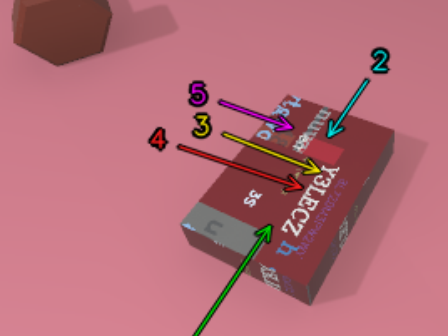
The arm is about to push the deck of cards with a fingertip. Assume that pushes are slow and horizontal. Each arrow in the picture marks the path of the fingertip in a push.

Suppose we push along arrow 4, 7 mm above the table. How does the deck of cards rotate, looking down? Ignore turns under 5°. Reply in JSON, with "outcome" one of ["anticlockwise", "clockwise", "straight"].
{"outcome": "straight"}
